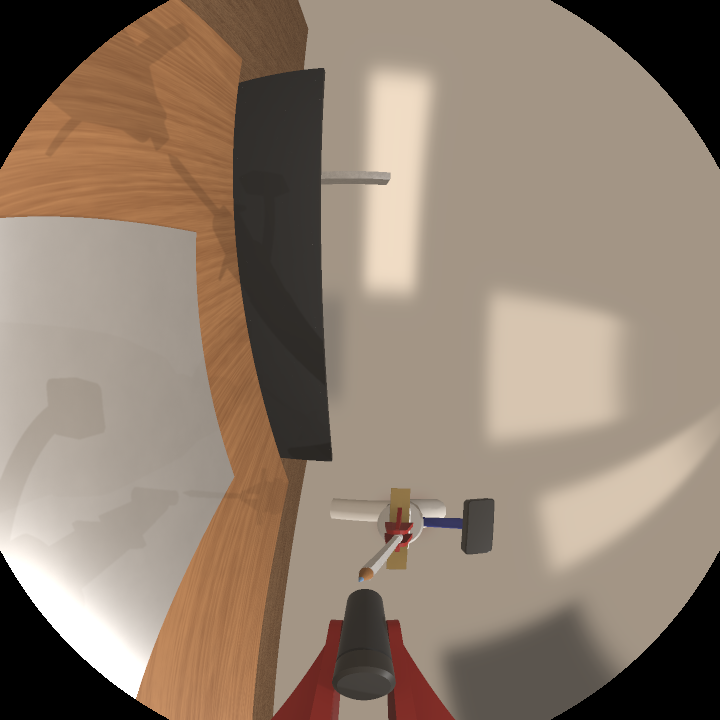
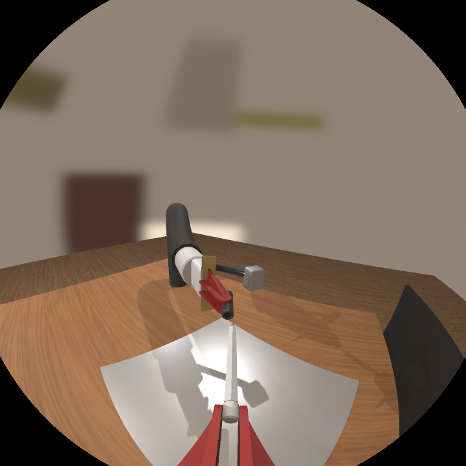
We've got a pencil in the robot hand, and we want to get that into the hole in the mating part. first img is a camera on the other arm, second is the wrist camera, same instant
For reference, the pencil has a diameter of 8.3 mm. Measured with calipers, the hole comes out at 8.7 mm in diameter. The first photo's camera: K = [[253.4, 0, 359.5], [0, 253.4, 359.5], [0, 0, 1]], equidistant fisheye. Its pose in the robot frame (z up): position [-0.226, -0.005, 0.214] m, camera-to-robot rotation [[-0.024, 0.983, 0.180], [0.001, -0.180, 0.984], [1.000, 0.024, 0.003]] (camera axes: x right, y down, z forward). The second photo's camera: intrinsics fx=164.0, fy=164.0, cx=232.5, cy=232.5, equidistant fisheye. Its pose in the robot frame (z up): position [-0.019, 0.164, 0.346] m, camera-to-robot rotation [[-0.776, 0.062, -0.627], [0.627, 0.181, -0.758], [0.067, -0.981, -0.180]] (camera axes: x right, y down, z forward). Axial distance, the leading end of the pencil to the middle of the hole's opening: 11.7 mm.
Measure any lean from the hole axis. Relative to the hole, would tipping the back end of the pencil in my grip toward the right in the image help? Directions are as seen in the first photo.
No
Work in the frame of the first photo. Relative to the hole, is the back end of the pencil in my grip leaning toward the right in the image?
Yes
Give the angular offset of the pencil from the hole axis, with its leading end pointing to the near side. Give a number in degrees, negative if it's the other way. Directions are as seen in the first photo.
2
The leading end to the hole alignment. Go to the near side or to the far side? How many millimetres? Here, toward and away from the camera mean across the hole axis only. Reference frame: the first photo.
5.7 mm to the far side
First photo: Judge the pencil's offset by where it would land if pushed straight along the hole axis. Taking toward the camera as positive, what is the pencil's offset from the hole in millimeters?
5.7 mm
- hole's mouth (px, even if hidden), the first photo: x=364, y=602
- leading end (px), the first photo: x=359, y=581
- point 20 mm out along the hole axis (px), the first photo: x=364, y=585
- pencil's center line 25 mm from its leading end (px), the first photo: x=372, y=567
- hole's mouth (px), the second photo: x=227, y=315
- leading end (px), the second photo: x=232, y=323
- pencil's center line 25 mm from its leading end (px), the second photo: x=232, y=333
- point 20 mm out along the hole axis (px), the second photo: x=227, y=326
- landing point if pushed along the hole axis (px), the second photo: x=232, y=317
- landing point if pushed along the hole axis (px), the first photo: x=358, y=591
